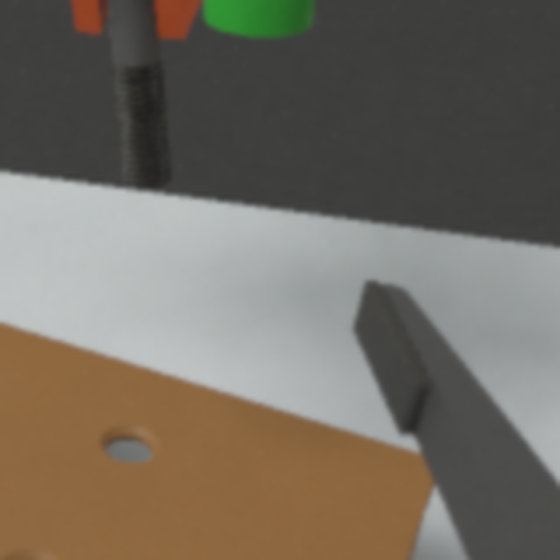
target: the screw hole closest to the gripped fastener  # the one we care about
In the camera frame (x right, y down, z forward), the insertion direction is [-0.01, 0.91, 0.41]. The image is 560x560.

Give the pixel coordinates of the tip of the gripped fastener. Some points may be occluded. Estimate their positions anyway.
[148, 182]
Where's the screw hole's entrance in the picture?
[130, 443]
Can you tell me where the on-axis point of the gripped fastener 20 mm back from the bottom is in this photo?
[142, 108]
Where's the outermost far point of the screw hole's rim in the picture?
[131, 429]
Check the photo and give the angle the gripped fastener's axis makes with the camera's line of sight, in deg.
63°
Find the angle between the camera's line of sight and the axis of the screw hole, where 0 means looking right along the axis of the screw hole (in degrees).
53°
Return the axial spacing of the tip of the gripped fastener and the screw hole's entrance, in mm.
81.1 mm
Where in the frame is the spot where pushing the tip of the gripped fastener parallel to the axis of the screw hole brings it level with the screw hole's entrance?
[128, 447]
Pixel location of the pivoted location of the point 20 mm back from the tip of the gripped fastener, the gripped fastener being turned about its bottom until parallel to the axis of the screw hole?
[153, 107]
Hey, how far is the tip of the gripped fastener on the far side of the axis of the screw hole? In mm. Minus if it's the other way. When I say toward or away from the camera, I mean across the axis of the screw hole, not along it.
-1.8
